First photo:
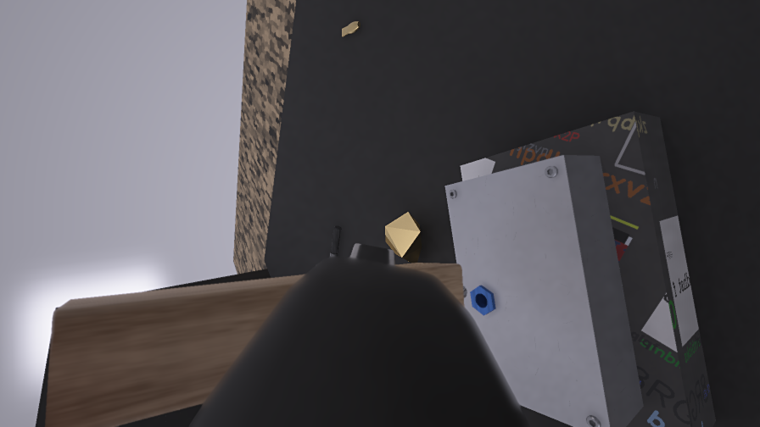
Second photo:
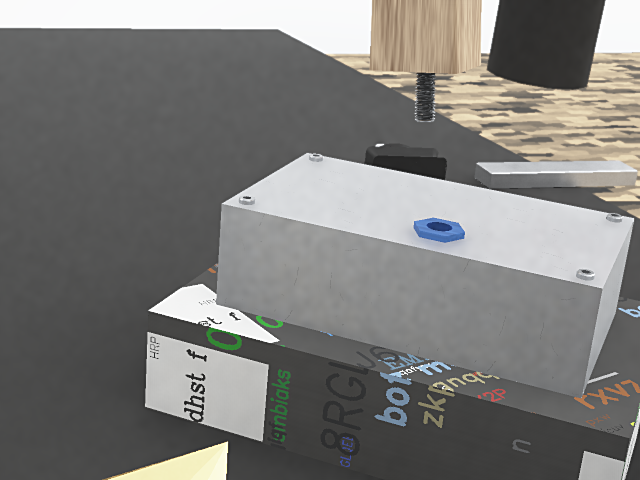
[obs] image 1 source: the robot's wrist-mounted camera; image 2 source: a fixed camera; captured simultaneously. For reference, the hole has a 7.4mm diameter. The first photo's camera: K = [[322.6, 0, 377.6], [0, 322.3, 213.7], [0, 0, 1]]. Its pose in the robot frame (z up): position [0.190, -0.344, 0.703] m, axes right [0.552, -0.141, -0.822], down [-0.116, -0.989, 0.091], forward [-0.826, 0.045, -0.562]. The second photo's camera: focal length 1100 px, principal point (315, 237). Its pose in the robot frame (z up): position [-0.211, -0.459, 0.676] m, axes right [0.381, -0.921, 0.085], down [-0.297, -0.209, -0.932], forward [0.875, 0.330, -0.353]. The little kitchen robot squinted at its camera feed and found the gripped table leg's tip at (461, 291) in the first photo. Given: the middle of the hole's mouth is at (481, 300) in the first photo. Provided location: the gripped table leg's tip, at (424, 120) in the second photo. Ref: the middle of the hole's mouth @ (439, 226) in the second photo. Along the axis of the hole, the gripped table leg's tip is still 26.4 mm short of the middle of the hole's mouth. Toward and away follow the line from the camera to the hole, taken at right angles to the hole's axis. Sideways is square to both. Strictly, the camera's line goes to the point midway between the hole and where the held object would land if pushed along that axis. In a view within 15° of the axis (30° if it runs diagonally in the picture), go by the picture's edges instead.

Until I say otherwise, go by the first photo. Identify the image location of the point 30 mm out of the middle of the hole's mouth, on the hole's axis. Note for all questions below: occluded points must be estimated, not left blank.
(439, 316)
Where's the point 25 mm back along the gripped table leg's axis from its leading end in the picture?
(420, 298)
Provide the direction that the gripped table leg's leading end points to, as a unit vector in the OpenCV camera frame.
[0.80, 0.03, 0.60]
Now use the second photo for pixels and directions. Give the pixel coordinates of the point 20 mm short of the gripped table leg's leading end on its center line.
(426, 51)
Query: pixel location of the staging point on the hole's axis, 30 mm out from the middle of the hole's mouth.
(453, 124)
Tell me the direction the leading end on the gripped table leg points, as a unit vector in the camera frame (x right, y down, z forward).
[0.00, 0.97, 0.26]
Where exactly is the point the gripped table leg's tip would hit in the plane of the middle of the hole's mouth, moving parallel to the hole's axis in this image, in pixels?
(414, 206)
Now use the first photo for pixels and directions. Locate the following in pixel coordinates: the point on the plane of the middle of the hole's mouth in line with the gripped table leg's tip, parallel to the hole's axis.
(499, 279)
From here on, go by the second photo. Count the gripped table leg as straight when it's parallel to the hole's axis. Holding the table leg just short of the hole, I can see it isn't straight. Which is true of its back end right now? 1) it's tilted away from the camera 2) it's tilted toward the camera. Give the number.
1
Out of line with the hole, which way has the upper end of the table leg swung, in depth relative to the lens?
Away from the lens
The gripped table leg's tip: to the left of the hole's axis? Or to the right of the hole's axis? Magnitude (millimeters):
8.0 mm left
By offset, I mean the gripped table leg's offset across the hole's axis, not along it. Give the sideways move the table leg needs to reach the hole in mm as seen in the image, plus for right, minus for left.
+8.0 mm
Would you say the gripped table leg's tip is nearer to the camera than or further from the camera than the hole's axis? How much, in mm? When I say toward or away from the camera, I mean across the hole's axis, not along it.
15.3 mm further
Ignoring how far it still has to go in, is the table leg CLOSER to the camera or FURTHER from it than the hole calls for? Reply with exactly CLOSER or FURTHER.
FURTHER
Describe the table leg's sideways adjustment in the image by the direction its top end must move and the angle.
Right, 6°
